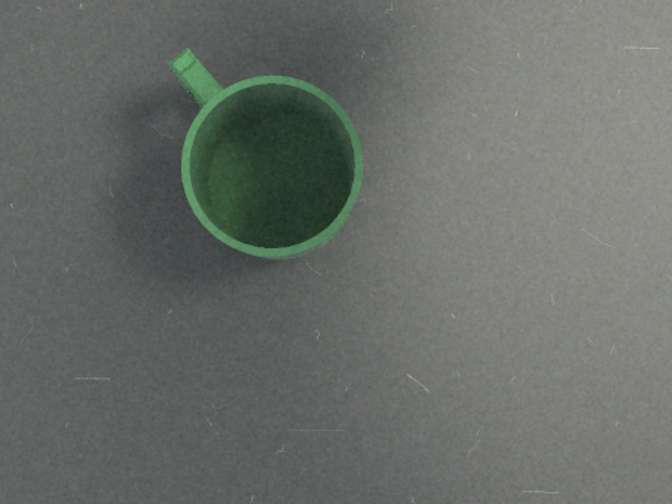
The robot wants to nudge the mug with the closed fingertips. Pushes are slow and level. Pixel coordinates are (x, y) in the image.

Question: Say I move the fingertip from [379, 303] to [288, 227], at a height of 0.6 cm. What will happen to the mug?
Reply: It slides, and turns clockwise by about 10° (seen from above).
